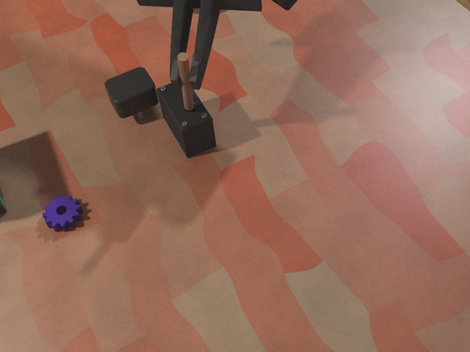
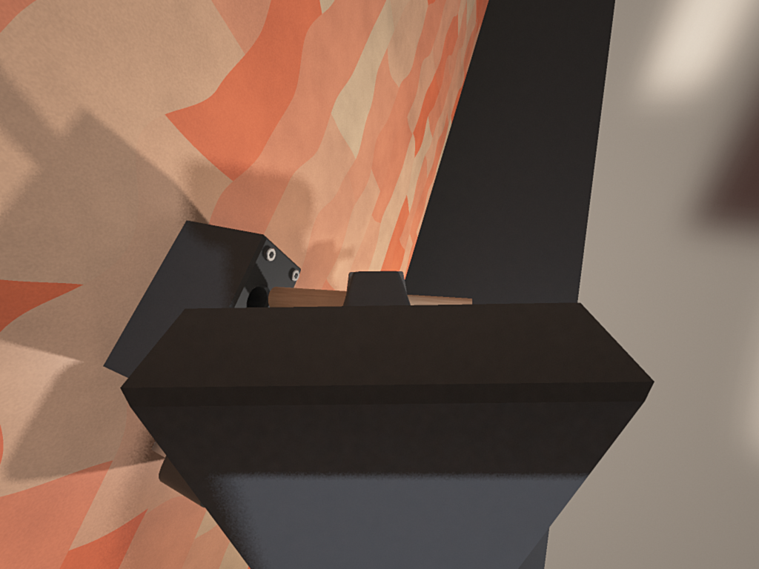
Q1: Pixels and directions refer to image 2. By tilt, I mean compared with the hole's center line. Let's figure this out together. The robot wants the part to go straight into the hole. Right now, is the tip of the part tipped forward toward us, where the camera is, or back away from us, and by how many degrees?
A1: Forward toward us, 3 degrees.
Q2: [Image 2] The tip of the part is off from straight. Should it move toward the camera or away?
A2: away
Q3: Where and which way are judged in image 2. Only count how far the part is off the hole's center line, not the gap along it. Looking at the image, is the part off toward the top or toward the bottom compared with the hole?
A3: It's off toward the top of the image.
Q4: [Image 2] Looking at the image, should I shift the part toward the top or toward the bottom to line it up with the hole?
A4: Shift it toward the bottom of the image.
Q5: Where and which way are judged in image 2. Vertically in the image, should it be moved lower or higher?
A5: Lower
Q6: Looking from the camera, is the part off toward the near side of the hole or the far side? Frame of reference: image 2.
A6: Far side
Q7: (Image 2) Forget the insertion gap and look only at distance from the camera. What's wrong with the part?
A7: Too far from the camera.
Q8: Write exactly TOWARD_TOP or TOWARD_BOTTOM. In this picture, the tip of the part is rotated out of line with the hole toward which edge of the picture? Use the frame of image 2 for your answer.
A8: TOWARD_BOTTOM
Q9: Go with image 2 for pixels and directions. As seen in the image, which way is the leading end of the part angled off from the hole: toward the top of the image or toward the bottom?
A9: bottom
